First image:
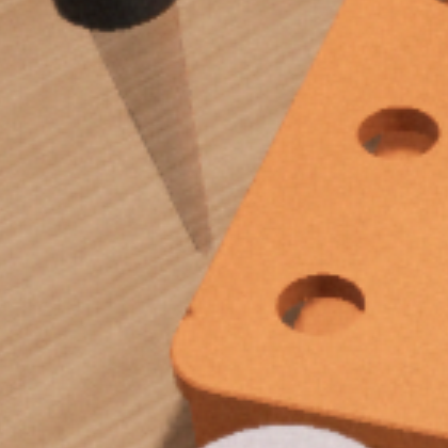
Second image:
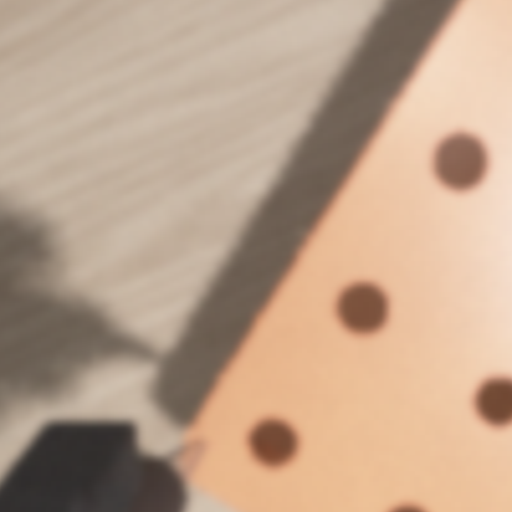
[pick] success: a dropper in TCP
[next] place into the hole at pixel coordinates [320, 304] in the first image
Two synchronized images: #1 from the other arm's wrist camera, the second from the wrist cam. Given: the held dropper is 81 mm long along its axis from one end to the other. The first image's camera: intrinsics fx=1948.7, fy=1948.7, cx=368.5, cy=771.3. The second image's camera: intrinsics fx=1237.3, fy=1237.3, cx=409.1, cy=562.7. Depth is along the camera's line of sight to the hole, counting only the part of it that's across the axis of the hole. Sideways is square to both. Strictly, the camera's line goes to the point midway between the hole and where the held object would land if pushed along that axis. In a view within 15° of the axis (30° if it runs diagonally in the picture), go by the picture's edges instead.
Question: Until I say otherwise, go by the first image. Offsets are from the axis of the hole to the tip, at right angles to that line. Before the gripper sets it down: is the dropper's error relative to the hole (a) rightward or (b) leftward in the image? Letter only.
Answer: b
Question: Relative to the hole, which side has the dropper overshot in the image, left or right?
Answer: Left
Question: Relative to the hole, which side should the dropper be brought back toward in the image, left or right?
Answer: Right
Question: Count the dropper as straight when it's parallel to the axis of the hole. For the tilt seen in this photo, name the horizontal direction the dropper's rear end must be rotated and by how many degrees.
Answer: Right, 8°
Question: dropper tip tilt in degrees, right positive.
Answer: 8
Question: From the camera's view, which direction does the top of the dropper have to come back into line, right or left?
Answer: Right
